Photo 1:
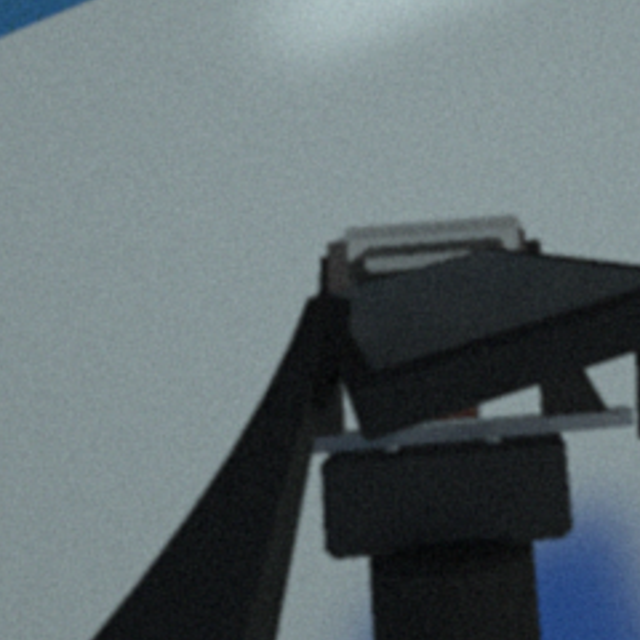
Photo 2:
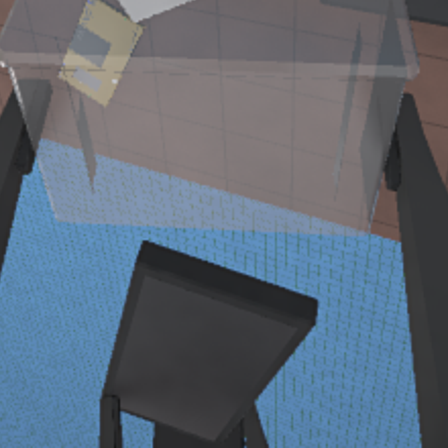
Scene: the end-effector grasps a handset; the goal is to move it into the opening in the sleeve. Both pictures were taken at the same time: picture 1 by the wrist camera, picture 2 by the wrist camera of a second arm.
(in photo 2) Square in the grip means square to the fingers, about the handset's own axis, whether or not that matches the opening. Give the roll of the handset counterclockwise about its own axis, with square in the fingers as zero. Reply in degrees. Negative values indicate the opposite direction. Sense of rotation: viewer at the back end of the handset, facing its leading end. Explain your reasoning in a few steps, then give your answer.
Across its leading end, its midline runs from (141,251) to (315,311)
Square in the fingers, that would run from (136,280) to (315,281)
So it's rolled about 18° counterclockwise
So: 18
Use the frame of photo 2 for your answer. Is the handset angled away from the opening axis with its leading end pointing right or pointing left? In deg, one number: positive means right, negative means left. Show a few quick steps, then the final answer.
Leading end at (227,280)
50 mm back along its center line: (196,345)
If it were straight, that would be at (228,356)
The difference has a component of 32.7 px left
At about 3.18 px/mm, that's 32.7 / 3.18 = 10.3 mm
Its back end leans asin(10.3 / 50) = 12° that way, so its leading end points right
So: 12
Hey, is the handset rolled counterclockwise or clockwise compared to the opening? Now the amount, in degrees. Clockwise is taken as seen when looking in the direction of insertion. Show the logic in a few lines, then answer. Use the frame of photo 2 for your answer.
Across its leading end, its midline runs from (141,251) to (315,311)
Matched to the opening, that would run from (137,267) to (316,294)
So it's rolled about 10° counterclockwise
So: counterclockwise, 10°
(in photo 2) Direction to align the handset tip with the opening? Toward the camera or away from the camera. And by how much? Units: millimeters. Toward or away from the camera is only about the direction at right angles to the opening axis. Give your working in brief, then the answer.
Leading end at (227,280), opening at (213,181)
Gap along the axis ≈ 49.1 mm
Pushed straight in, it lands at (226,174)
Its miss has a component of 6.4 px away from the camera
Scale that way ≈ 4.04 px/mm
Offset = 6.4 / 4.04 = 1.6 mm
So: toward, 1.6 mm
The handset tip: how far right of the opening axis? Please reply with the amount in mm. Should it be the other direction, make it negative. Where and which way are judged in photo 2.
2.9
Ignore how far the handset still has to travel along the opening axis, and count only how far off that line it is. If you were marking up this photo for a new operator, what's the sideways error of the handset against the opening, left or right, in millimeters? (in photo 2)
Right, 2.9 mm
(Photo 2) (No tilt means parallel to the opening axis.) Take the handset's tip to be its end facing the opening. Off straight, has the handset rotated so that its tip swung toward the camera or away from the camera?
Toward the camera
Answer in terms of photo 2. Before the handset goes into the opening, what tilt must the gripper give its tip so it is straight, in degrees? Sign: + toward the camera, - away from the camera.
-4°
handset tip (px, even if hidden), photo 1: (409,283)
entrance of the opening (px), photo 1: (428,268)
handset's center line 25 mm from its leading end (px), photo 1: (423,290)
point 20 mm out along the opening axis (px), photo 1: (425,275)
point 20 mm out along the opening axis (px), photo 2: (215,229)
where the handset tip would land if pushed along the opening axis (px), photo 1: (419,263)
